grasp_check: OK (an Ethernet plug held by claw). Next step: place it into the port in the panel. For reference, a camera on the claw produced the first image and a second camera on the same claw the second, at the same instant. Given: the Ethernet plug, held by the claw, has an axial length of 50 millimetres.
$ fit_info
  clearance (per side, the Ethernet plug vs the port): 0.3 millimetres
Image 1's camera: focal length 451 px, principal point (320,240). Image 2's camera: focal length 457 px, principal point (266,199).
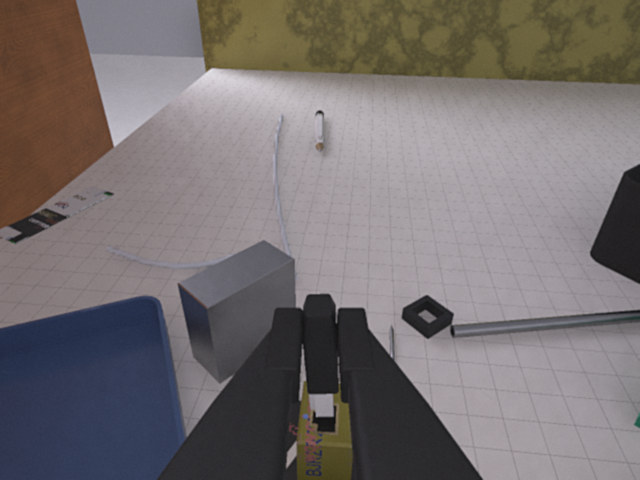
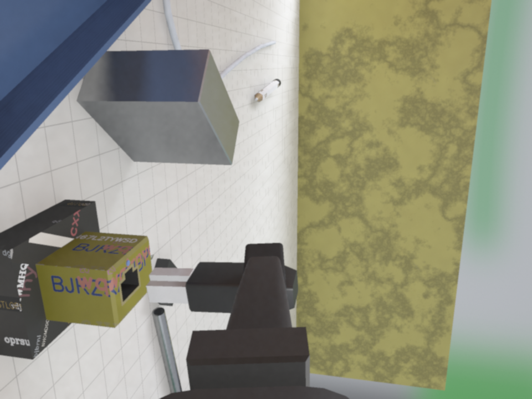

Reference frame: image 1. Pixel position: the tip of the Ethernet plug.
(324,403)
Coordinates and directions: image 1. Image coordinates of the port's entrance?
(327,418)
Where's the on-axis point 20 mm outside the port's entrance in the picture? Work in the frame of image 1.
(328,385)
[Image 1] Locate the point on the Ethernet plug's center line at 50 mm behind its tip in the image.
(318,305)
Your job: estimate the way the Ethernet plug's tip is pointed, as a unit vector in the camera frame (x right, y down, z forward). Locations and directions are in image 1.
[0.05, 0.84, 0.54]
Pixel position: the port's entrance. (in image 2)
(130,284)
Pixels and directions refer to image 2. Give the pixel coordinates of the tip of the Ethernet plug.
(154,284)
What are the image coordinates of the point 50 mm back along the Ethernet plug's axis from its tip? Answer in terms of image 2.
(294,288)
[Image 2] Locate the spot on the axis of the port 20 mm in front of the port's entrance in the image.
(182,289)
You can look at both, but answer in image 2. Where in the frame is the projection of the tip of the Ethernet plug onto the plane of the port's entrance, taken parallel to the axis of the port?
(129,282)
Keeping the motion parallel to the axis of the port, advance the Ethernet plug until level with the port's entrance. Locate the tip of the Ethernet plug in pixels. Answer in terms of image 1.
(324,418)
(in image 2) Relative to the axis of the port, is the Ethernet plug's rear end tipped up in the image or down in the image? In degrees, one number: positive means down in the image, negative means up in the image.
-3
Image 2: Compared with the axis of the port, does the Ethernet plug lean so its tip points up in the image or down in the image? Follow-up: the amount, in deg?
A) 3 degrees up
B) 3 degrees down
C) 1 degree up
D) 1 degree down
B
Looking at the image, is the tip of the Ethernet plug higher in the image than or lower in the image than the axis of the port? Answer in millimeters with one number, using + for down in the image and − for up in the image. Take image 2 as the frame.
-0.7
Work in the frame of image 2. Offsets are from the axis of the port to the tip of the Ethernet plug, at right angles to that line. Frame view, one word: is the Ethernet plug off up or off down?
up
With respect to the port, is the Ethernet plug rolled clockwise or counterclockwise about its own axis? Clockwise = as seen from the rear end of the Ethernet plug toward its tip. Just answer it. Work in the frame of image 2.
Counterclockwise
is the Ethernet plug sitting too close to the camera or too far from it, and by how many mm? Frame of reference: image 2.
too close to the camera, 0.8 mm
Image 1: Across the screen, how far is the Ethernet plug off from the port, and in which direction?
1.0 mm to the left
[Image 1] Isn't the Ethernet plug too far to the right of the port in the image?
No
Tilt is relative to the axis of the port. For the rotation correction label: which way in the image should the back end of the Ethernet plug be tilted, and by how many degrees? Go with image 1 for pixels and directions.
Right, 3°
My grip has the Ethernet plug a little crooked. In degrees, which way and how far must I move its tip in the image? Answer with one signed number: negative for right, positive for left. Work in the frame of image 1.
3°
